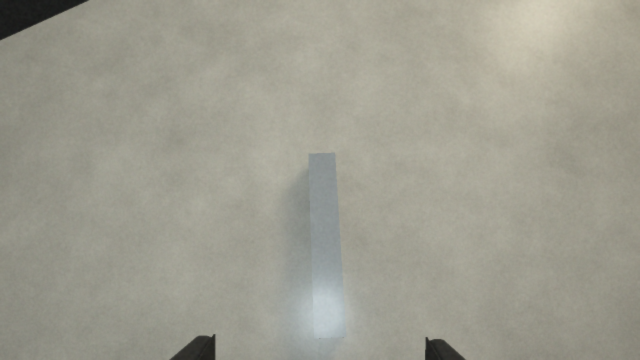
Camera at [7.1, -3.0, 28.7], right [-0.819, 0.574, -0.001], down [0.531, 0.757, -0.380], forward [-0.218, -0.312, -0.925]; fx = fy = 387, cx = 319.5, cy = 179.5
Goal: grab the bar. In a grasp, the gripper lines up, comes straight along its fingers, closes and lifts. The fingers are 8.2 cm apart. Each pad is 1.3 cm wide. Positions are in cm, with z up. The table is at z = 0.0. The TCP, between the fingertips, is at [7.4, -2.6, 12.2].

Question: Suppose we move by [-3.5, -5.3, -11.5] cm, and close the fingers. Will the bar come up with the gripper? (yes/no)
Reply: yes

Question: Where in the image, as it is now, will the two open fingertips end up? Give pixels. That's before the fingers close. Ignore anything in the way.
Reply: [261, 250] and [374, 251]

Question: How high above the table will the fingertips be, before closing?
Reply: 0.7 cm
